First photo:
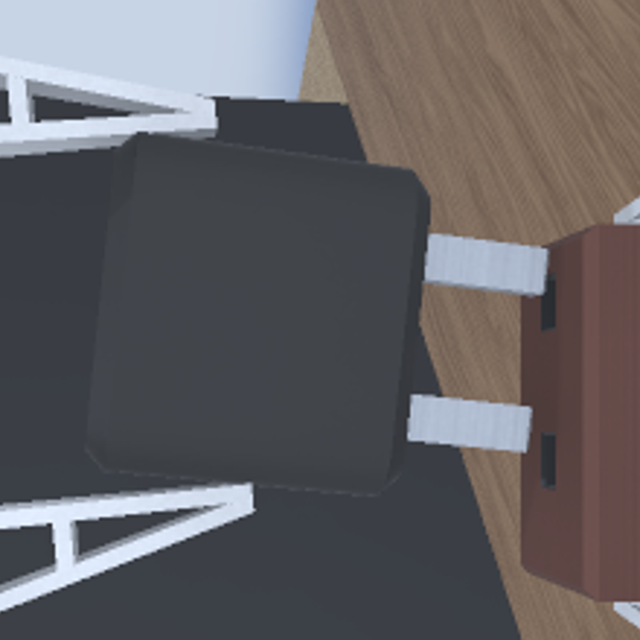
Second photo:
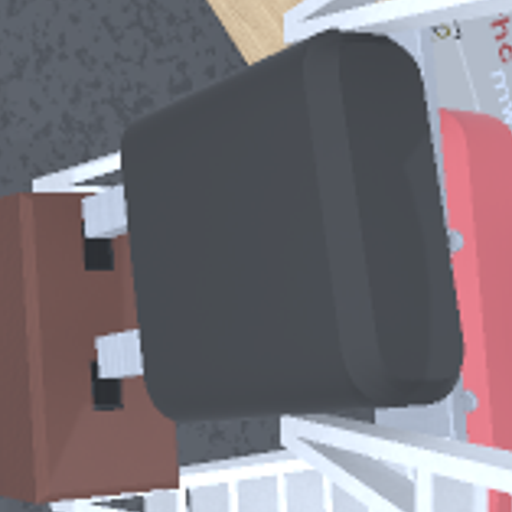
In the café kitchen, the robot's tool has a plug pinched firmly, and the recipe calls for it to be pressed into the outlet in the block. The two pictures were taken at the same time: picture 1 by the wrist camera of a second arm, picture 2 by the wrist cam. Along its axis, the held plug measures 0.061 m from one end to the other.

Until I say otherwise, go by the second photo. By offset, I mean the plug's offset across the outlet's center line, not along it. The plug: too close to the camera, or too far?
Too close

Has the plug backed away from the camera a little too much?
No

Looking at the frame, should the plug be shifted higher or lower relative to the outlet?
Lower

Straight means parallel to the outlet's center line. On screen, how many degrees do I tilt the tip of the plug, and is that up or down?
5.8°, up

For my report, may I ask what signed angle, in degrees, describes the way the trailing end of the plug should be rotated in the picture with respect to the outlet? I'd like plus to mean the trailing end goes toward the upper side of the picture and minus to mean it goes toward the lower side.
-5.8°

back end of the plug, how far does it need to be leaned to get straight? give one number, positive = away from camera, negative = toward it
-2.2°
